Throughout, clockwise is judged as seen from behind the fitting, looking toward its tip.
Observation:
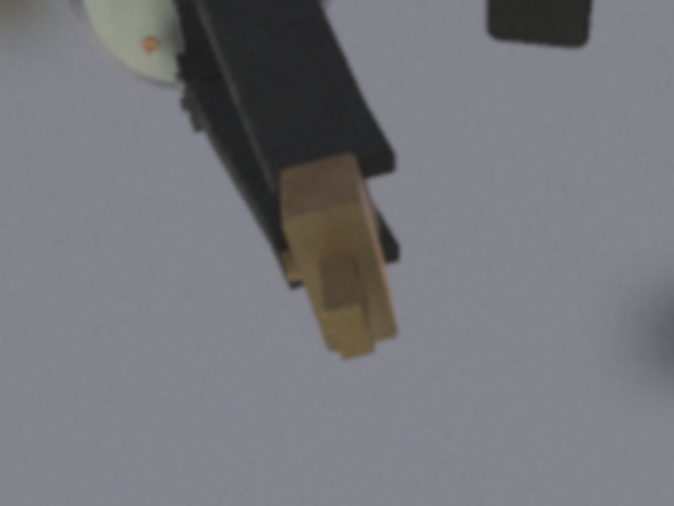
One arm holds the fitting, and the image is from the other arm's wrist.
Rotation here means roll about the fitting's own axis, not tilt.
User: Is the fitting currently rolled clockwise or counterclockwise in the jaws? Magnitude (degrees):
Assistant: 9° clockwise
